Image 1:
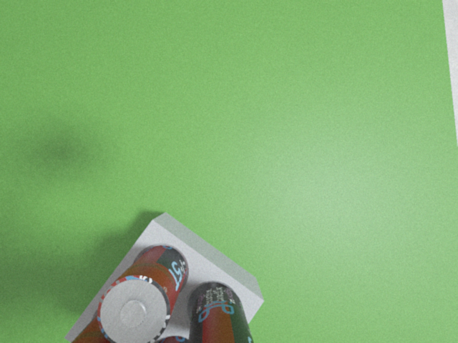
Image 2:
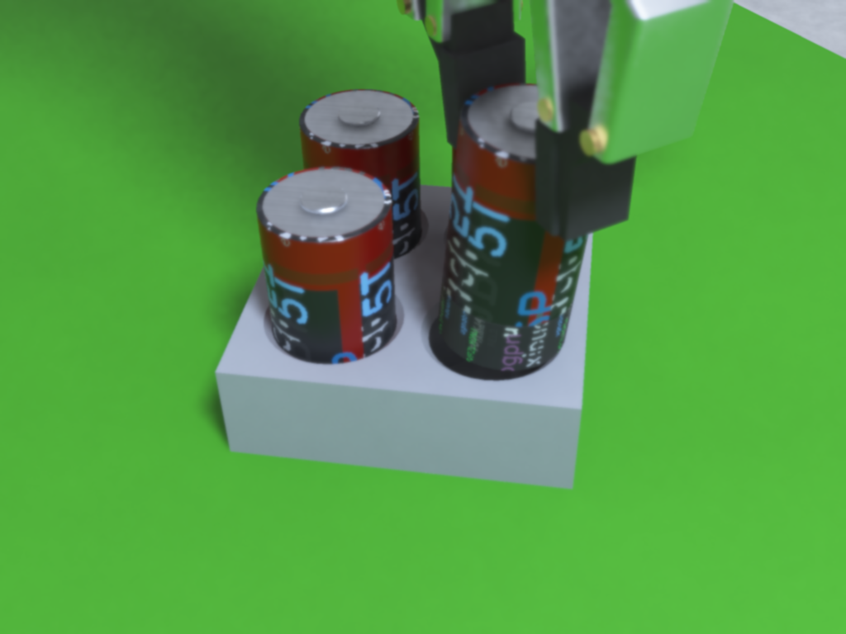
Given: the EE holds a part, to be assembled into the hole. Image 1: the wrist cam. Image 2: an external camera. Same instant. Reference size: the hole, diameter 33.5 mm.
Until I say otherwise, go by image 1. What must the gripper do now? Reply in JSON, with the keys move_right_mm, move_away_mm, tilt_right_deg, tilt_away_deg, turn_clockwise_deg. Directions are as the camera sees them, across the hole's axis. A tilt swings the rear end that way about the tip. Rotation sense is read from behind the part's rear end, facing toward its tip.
{"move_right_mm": -3.8, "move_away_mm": 0.6, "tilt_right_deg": -4, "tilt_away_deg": 4, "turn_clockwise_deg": 0}
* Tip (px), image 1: (217, 313)
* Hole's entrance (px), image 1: (212, 309)
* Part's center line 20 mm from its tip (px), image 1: (220, 339)
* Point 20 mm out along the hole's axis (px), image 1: (210, 335)
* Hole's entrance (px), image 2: (492, 331)
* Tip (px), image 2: (501, 325)
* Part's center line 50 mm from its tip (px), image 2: (528, 162)
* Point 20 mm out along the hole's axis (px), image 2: (494, 270)
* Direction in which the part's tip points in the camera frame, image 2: [-0.07, 0.74, 0.67]
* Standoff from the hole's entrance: 5 mm
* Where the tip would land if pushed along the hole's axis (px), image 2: (501, 339)
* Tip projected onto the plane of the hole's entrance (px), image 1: (217, 308)
